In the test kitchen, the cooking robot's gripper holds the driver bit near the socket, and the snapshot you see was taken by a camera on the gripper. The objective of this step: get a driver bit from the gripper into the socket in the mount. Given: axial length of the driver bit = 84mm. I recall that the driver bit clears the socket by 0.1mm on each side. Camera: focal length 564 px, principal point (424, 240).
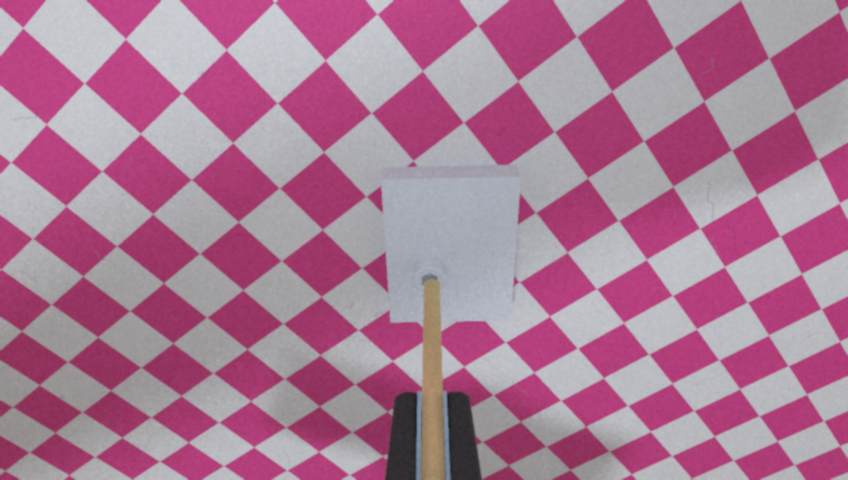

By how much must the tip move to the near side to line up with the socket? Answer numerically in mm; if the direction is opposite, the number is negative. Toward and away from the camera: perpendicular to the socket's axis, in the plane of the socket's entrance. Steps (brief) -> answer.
Tip at (431, 285), socket at (429, 280)
Gap along the axis ≈ 6.9 mm
Pushed straight in, it lands at (431, 274)
Its miss has a component of 5.9 px to the near side
Scale that way ≈ 2.17 px/mm
Offset = 5.9 / 2.17 = 2.7 mm
So: -2.7

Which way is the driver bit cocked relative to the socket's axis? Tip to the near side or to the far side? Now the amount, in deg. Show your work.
Tip at (431, 285)
50 mm back along its center line: (432, 383)
If it were straight, that would be at (433, 383)
The difference has a component of 0.5 px to the far side
At about 2.49 px/mm, that's 0.5 / 2.49 = 0.2 mm
Its back end leans asin(0.2 / 50) = 0° that way
So: 0 degrees

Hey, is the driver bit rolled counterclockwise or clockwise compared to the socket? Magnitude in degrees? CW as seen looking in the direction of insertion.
0 degrees

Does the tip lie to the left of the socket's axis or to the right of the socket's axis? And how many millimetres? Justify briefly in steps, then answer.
Tip at (431, 285), socket at (429, 280)
Gap along the axis ≈ 6.9 mm
Pushed straight in, it lands at (431, 274)
Its miss has a component of 2.3 px right
Scale that way ≈ 2.62 px/mm
Offset = 2.3 / 2.62 = 0.9 mm
So: Right, 0.9 mm
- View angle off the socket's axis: 35 degrees
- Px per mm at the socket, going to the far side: 2.2
